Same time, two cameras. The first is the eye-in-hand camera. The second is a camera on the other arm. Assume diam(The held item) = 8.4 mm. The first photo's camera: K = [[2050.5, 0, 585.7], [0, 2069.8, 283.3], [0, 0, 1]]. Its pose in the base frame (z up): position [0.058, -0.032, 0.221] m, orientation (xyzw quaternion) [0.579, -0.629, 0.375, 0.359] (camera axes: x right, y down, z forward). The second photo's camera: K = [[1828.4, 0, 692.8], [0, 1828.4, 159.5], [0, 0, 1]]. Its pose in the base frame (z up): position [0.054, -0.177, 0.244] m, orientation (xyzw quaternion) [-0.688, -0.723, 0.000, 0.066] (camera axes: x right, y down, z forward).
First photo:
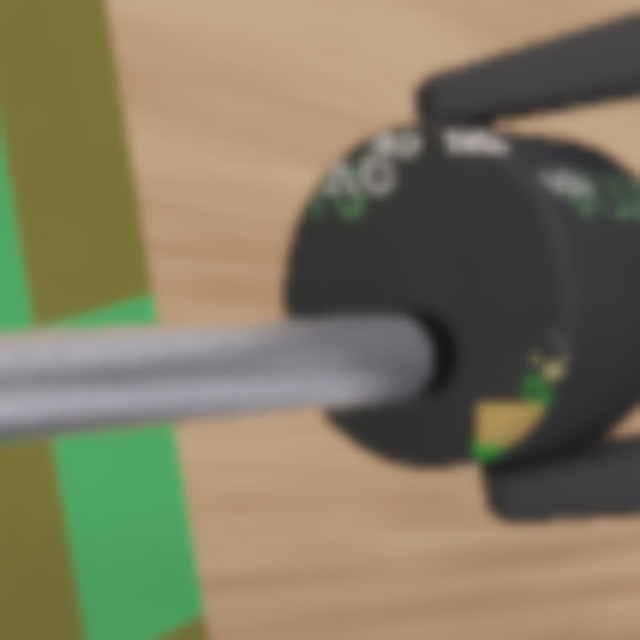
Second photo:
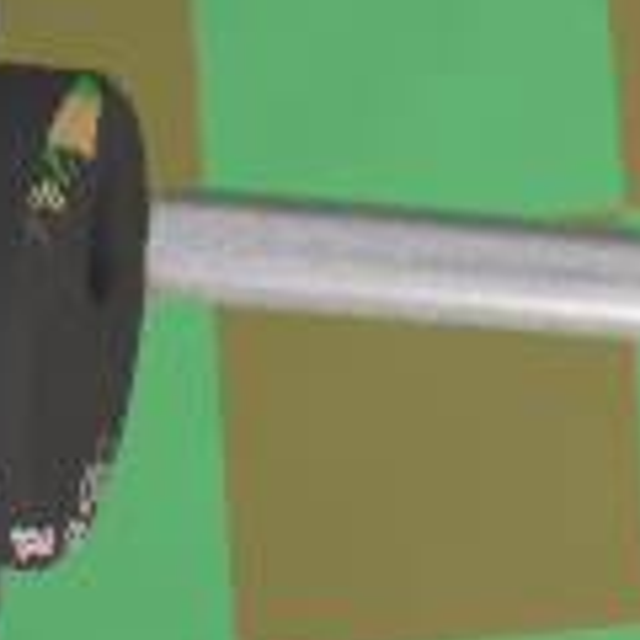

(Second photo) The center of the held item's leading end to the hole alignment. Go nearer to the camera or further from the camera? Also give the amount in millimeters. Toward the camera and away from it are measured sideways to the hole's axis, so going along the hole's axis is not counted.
0.0 mm
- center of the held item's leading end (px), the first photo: (395, 358)
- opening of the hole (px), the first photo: (415, 356)
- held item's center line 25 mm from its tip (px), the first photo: (241, 369)
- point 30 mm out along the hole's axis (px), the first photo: (233, 370)
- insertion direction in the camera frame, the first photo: [0.46, -0.01, 0.89]
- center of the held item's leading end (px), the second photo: (160, 240)
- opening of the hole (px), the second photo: (107, 235)
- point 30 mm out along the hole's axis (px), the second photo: (527, 272)
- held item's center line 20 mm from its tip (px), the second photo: (440, 265)
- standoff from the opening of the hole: 3.7 mm
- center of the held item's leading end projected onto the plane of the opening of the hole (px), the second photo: (107, 235)
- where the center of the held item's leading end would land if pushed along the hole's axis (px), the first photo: (415, 356)
